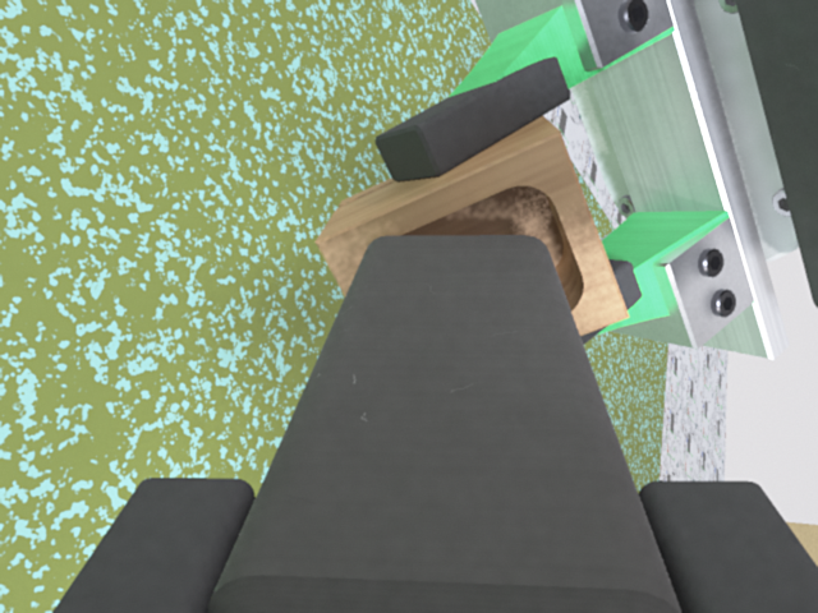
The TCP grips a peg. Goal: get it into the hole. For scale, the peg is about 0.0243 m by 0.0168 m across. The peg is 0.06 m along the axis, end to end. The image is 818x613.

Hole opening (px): [474, 280]
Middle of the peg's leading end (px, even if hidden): [456, 292]
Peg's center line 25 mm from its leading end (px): [452, 384]
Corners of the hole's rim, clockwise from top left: [352, 256], [542, 173], [594, 305], [414, 374]
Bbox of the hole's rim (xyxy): [352, 173, 594, 374]
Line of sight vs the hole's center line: 20°
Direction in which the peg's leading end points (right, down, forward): [0.07, -0.40, 0.91]
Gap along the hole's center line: 2 mm
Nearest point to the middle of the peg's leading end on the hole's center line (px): [474, 286]
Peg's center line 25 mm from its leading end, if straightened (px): [457, 382]
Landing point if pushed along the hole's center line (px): [456, 286]
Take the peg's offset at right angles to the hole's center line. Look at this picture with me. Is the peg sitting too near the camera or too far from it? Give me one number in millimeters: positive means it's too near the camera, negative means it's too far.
-1 mm
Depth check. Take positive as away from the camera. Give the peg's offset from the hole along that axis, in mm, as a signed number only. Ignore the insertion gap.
+1
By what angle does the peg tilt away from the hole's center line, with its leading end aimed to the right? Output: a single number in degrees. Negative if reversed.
+1
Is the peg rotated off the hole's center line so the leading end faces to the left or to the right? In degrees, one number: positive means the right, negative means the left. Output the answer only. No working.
+1
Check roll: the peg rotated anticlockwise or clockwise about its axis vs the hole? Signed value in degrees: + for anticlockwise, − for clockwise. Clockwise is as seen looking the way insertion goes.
-24
